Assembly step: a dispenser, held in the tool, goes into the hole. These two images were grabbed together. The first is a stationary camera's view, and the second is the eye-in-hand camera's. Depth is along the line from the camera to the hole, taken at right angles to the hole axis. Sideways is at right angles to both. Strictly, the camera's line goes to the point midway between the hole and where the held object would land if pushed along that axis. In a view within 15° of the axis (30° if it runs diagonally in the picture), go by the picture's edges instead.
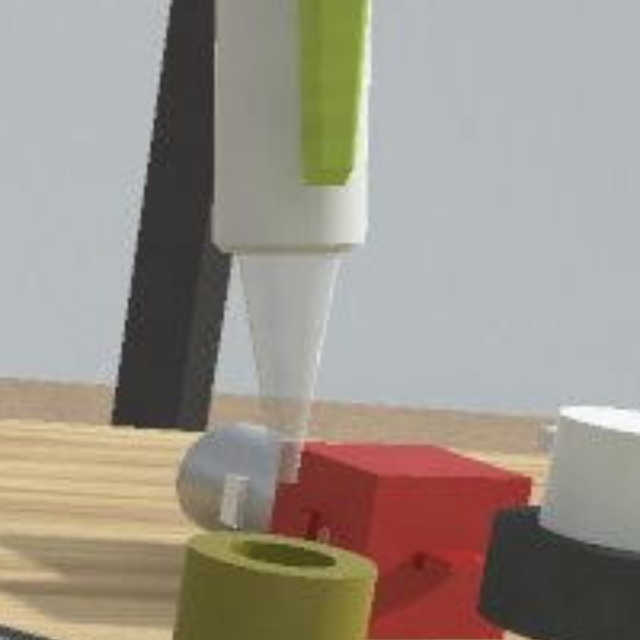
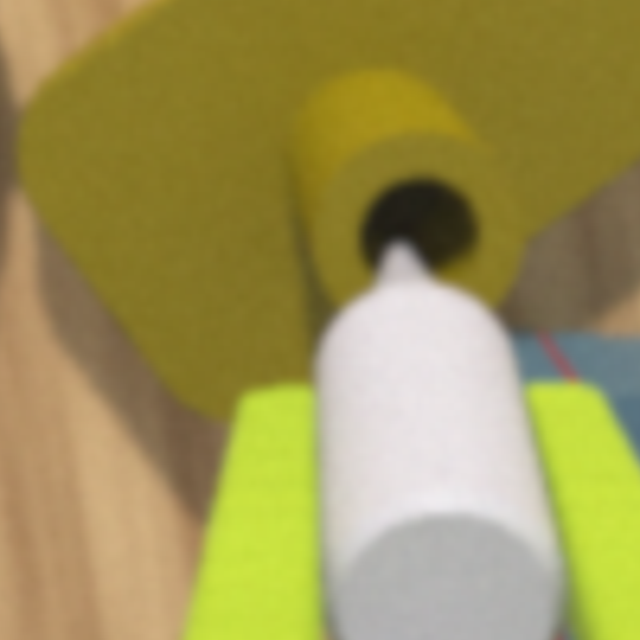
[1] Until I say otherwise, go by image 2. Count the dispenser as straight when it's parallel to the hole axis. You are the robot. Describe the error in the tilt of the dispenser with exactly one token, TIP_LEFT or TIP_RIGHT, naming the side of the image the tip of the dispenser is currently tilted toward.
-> TIP_RIGHT
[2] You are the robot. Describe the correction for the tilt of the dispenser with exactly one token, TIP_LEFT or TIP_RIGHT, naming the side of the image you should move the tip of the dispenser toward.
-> TIP_LEFT
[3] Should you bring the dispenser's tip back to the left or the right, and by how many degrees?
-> The left, 7.2°
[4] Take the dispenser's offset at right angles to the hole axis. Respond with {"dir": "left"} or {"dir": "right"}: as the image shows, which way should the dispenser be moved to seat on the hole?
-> {"dir": "right"}
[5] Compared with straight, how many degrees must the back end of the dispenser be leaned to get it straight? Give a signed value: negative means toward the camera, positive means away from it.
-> -4.4°
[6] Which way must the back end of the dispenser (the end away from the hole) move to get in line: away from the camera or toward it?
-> Toward it
